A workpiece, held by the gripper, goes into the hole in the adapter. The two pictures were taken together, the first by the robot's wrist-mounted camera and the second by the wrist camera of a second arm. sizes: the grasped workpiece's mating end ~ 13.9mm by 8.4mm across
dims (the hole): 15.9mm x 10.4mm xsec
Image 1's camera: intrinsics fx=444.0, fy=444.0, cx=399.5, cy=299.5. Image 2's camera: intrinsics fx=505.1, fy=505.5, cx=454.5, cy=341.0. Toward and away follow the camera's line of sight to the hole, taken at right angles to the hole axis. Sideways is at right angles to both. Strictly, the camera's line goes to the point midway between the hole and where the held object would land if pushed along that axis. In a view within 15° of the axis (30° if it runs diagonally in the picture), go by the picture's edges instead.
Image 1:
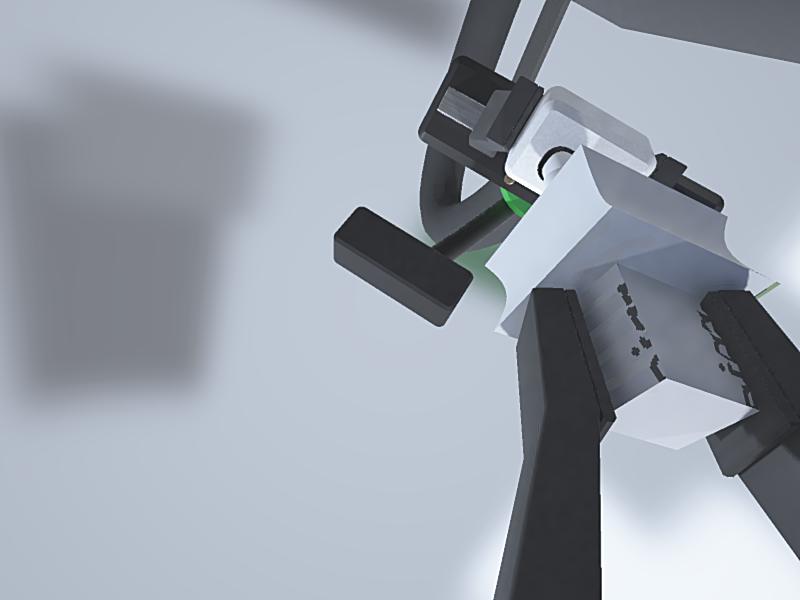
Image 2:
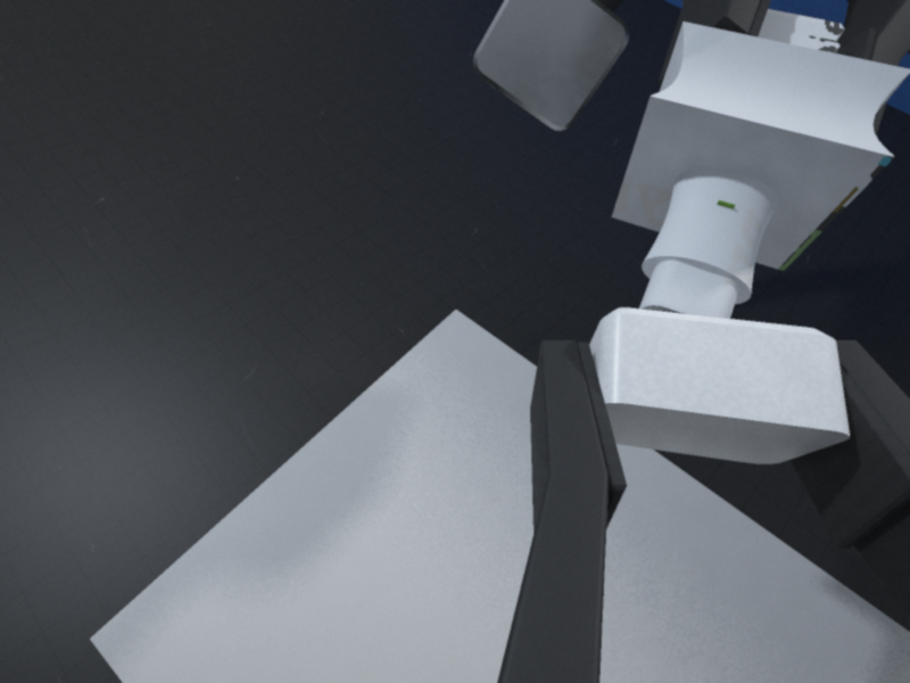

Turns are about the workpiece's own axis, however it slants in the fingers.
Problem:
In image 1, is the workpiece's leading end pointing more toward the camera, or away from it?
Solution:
away
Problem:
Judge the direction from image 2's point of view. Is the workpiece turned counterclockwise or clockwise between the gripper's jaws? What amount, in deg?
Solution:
25° counterclockwise
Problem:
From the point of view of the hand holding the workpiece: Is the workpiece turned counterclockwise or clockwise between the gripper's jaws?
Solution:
clockwise
